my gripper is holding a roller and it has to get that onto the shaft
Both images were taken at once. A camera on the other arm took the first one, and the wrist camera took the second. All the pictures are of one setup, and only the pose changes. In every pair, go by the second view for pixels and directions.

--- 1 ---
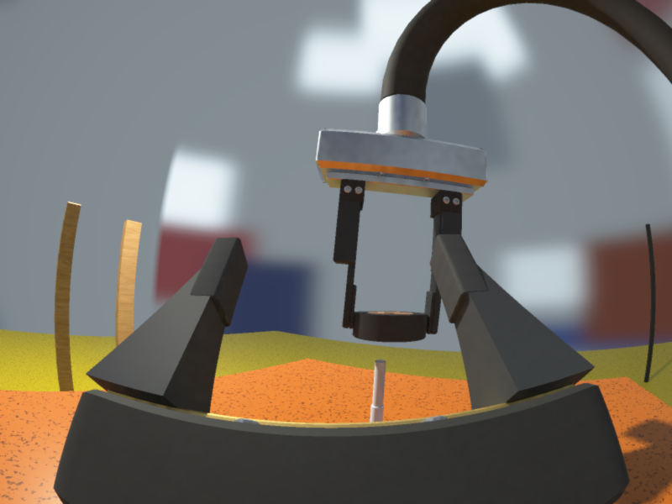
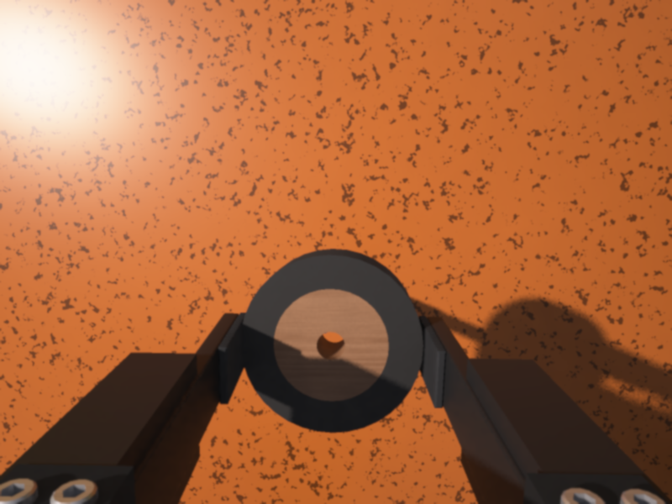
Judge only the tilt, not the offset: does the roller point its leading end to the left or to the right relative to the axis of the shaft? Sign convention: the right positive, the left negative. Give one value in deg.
0

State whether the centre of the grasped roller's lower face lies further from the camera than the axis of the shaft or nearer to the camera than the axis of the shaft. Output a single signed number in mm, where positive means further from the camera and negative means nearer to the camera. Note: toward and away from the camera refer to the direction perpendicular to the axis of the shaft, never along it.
-4.3

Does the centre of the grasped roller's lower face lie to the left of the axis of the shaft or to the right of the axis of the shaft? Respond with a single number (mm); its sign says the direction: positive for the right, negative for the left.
5.1
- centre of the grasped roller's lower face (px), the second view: (334, 329)
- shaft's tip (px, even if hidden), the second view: (321, 323)
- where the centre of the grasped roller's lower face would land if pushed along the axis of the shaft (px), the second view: (337, 316)

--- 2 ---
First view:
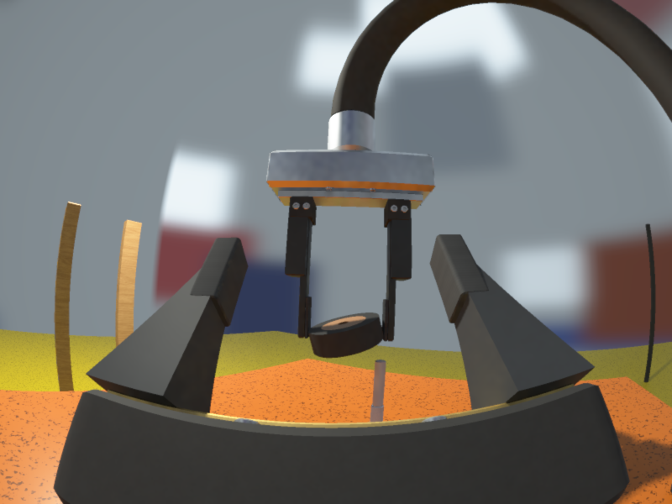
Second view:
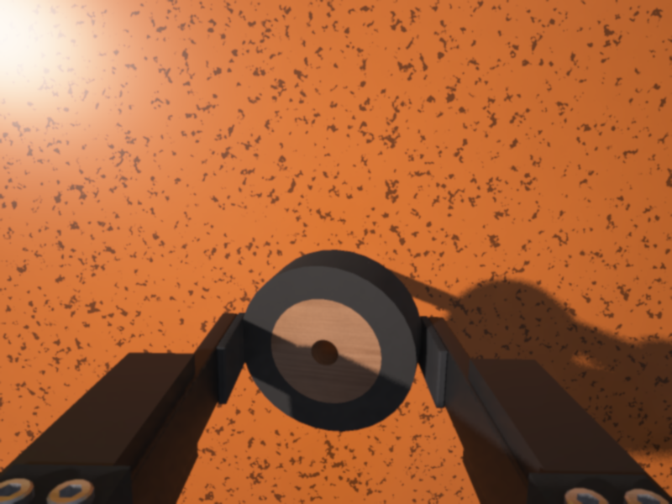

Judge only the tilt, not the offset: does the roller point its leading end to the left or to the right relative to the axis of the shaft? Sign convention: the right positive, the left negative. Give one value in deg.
16

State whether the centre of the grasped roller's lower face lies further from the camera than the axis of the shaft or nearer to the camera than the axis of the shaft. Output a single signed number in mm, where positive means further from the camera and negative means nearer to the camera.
-14.7

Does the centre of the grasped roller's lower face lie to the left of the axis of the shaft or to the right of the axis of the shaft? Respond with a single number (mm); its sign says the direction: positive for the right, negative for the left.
-22.0
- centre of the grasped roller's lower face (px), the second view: (339, 327)
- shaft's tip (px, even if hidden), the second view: (406, 343)
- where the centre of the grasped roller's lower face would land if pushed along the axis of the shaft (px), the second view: (339, 318)

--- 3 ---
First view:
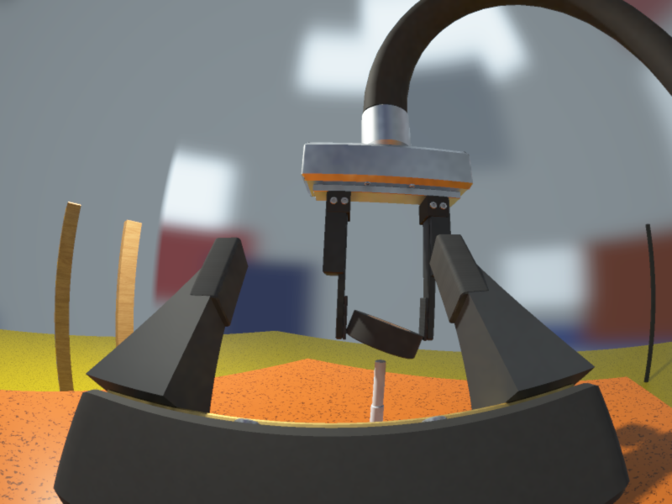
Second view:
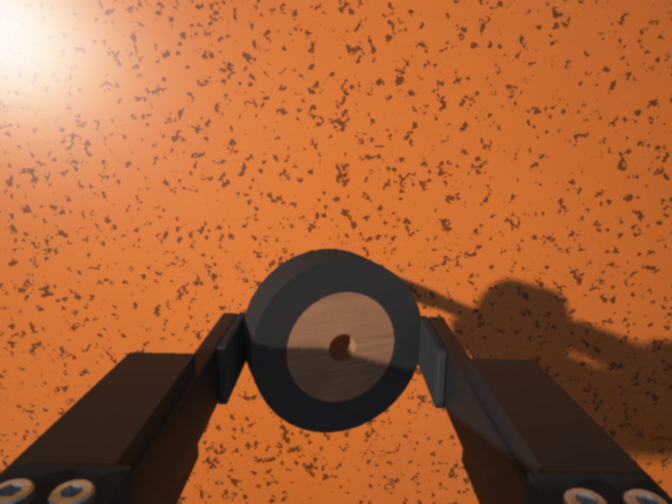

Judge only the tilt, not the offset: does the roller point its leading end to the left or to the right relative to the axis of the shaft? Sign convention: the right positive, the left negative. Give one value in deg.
-20

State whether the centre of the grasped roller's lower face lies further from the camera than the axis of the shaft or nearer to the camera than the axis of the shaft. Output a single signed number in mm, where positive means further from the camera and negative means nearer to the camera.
0.0

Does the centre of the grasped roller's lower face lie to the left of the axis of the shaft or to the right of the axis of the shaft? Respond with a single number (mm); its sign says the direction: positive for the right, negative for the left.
-1.3
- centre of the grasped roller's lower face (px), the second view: (324, 329)
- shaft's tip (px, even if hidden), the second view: (328, 318)
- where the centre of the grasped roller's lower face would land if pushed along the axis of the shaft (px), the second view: (325, 318)

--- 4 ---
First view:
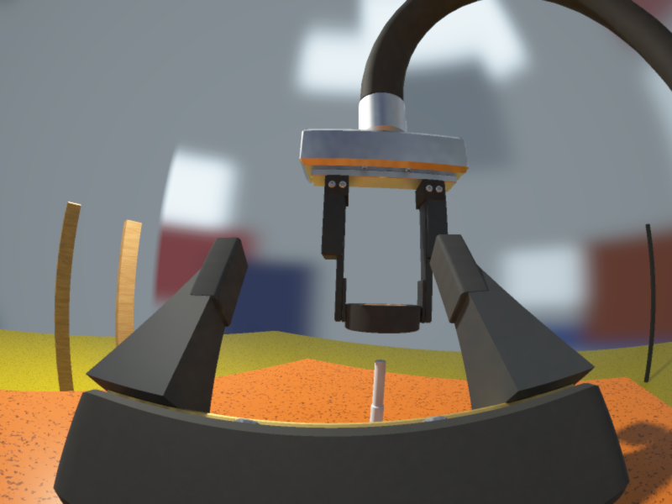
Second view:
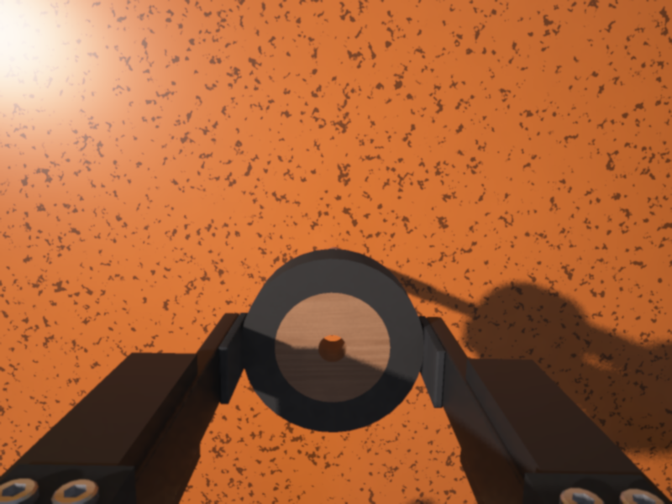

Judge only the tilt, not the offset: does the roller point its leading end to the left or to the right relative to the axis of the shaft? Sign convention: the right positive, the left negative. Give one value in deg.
0

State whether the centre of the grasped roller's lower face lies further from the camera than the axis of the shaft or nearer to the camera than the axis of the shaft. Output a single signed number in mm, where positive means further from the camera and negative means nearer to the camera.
0.0

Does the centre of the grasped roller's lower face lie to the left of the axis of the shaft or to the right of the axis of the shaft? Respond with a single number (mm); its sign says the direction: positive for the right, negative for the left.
0.0
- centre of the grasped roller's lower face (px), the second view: (332, 328)
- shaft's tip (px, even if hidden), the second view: (333, 307)
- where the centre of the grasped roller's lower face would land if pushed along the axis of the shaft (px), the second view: (333, 307)

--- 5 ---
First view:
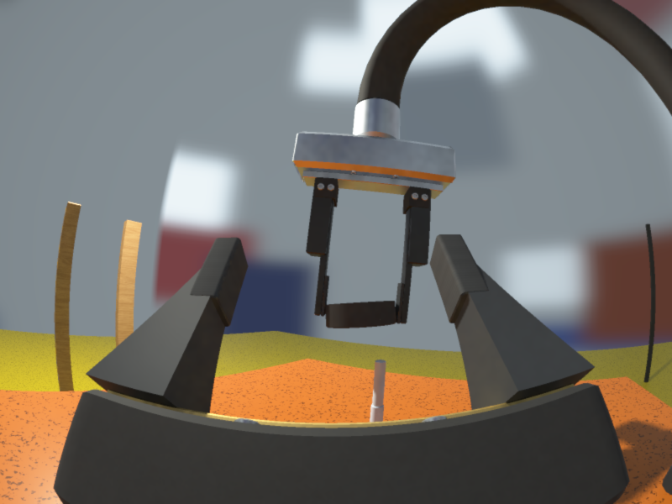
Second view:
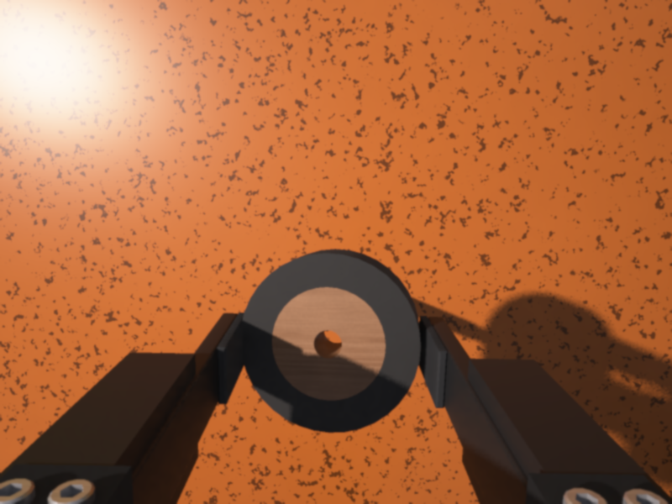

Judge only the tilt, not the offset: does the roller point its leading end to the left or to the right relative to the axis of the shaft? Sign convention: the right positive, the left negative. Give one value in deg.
5

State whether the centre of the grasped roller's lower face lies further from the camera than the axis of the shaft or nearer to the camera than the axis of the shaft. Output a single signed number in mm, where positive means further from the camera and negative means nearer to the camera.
-14.7

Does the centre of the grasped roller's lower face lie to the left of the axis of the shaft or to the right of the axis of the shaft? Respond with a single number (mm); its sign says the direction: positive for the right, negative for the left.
-15.9
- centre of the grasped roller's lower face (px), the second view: (336, 330)
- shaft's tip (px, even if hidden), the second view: (378, 350)
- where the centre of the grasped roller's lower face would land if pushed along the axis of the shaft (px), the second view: (341, 311)

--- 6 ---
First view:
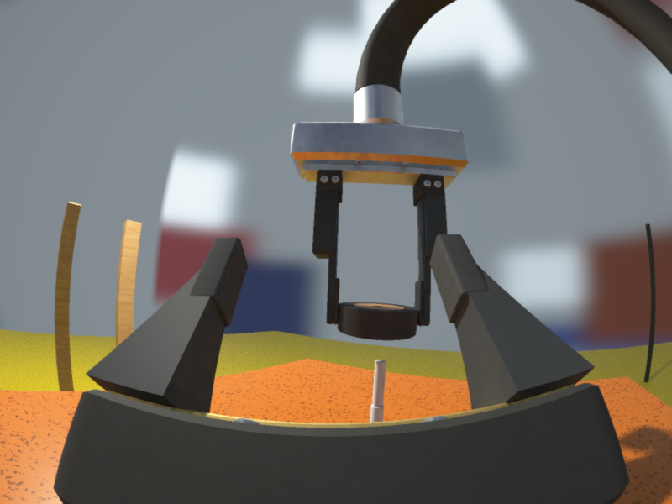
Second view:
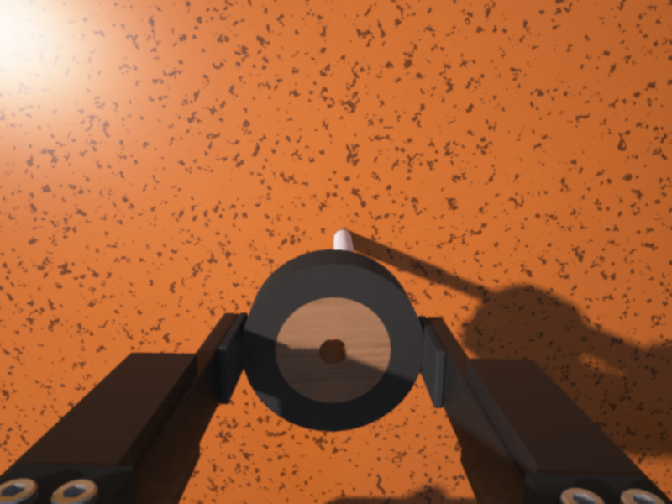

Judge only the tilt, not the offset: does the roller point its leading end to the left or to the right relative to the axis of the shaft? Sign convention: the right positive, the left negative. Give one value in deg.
-2

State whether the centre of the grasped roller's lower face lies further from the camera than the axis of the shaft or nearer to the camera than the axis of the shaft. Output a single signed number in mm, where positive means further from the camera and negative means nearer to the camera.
10.9

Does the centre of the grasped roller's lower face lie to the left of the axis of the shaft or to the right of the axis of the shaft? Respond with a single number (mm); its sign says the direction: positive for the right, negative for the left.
-5.7
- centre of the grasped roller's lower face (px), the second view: (331, 327)
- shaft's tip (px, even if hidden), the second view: (346, 280)
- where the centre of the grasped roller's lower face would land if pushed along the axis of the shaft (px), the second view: (332, 307)
